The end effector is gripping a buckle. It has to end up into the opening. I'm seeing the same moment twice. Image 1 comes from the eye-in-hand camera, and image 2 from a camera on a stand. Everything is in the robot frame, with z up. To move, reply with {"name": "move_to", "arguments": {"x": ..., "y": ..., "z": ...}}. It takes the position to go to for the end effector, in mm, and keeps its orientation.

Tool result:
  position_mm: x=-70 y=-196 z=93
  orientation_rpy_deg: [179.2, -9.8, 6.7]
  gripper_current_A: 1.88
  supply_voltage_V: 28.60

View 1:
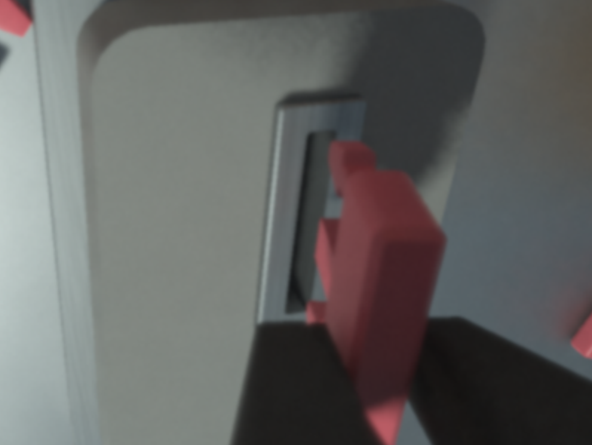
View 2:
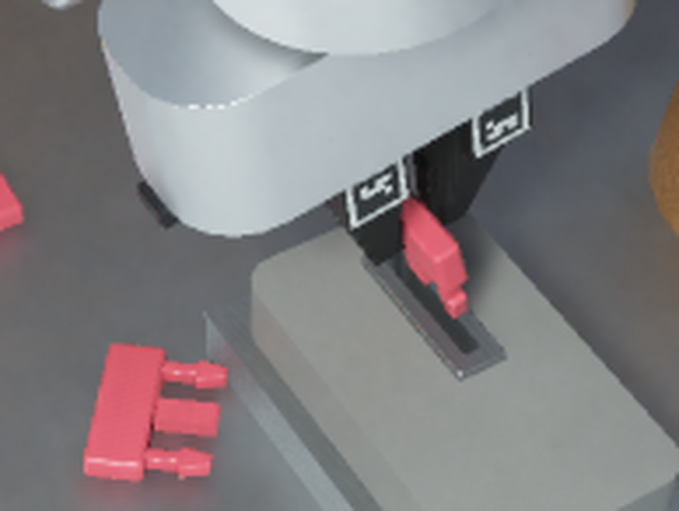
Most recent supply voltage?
28.60 V

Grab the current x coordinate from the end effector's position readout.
-70

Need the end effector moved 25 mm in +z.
{"name": "move_to", "arguments": {"x": -70, "y": -196, "z": 118}}
